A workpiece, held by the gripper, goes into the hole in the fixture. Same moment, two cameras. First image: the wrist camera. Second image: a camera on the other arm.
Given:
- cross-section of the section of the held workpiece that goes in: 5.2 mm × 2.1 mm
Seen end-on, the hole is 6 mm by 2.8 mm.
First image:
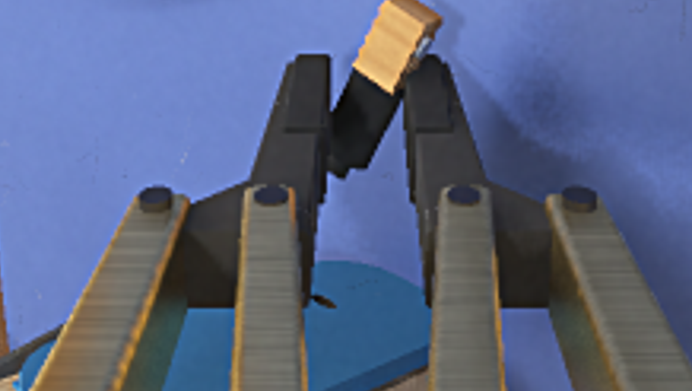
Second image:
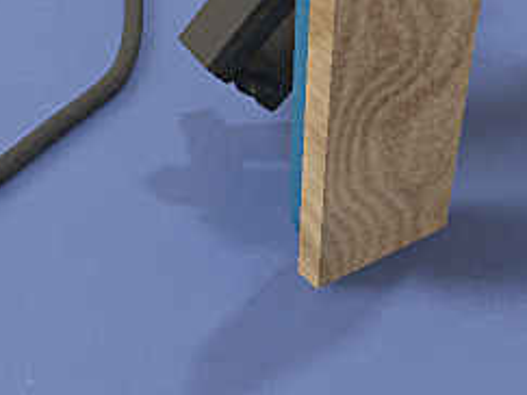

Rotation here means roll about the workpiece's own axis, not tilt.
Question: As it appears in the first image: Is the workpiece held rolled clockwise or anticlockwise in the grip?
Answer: clockwise

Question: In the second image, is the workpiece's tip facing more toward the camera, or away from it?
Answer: toward
